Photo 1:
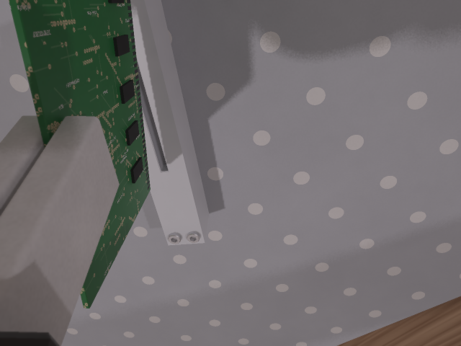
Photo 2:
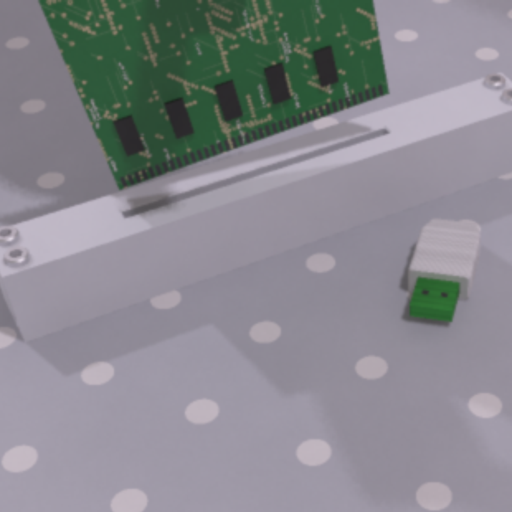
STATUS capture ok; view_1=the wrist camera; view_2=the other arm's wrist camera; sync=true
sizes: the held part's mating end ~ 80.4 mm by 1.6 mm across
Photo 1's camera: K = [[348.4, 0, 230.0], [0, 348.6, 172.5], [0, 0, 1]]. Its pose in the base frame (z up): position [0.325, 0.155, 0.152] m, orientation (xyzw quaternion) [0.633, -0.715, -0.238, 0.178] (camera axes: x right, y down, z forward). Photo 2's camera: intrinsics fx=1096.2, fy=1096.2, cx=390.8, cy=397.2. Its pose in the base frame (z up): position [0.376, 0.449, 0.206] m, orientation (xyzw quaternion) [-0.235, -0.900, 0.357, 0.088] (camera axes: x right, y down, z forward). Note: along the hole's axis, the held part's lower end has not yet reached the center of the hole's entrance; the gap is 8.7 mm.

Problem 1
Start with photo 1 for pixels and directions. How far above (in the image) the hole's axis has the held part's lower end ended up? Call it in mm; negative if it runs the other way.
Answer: -0.1
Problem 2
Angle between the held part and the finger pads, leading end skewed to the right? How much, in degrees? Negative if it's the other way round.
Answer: 1
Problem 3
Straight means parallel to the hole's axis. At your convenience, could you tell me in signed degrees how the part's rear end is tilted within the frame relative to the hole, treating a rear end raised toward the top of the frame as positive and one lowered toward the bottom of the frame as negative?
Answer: +8°
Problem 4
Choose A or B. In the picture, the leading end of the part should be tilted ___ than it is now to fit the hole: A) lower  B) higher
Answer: B
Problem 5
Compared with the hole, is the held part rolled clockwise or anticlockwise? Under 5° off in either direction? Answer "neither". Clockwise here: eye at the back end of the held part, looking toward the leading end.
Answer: Clockwise
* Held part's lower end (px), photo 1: (138, 93)
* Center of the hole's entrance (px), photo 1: (139, 84)
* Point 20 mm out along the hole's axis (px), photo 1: (123, 105)
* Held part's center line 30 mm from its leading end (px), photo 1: (109, 117)
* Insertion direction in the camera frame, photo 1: [0.05, -0.57, 0.82]
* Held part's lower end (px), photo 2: (256, 140)
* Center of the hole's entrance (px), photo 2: (260, 170)
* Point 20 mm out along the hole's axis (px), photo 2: (253, 108)
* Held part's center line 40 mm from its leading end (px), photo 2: (218, 10)
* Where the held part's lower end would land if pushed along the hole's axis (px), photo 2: (259, 166)
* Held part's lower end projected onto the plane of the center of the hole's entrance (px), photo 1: (144, 84)
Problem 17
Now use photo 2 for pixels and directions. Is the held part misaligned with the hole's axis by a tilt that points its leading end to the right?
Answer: Yes
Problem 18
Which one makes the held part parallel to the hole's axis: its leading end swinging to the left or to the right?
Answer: Left
